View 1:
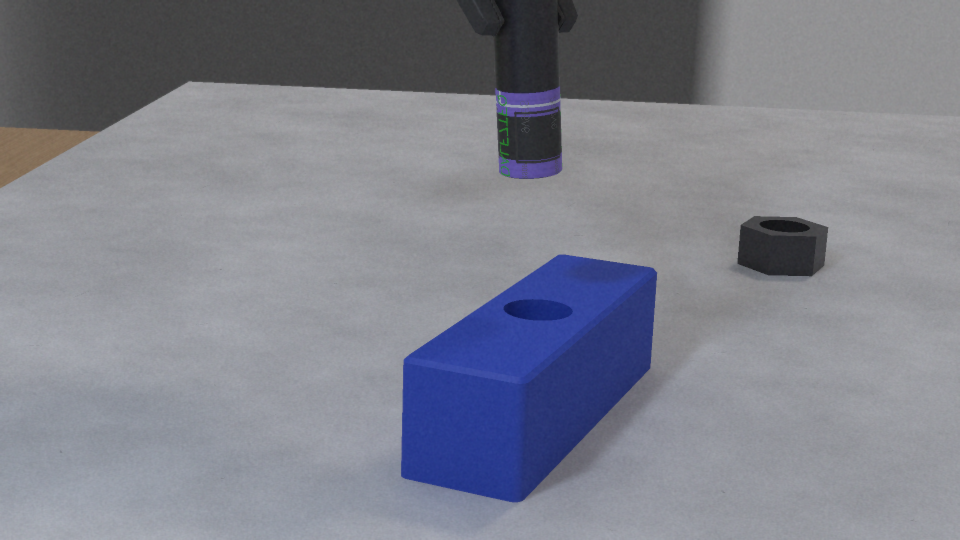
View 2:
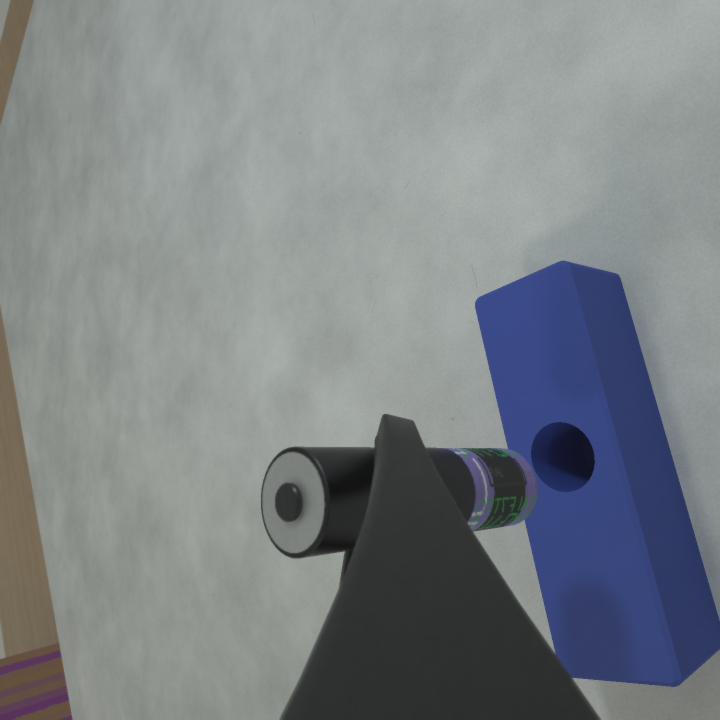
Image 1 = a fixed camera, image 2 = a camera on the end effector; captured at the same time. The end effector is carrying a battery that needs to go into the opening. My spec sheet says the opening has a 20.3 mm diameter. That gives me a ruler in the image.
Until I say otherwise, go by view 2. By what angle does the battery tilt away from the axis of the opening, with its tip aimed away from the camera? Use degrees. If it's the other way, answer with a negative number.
3.2

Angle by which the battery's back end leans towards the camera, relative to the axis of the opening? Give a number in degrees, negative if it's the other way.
3.2

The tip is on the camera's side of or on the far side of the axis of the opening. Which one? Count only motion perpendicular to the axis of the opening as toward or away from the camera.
Camera's side

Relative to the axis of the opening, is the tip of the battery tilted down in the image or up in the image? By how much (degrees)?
Down, 4.3°

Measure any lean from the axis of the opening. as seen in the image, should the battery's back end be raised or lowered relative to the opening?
it should be lowered.
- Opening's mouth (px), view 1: (538, 309)
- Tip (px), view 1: (530, 171)
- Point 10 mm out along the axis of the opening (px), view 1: (539, 276)
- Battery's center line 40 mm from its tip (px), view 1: (525, 33)
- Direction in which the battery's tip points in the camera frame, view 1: [0.05, 0.95, 0.32]
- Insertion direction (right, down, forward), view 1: [-0.03, 0.96, 0.27]
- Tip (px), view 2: (503, 486)
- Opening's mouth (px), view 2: (561, 456)
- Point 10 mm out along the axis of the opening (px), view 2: (543, 460)
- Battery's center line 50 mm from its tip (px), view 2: (355, 497)
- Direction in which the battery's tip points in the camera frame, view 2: [0.71, 0.10, 0.70]
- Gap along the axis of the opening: 39.7 mm
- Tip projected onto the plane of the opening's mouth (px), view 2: (584, 469)
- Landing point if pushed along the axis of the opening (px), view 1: (524, 302)

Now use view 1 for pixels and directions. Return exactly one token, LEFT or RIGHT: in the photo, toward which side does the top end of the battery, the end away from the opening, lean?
LEFT

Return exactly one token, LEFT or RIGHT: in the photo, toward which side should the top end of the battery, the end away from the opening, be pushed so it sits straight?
RIGHT

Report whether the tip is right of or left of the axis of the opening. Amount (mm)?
Left, 4.0 mm
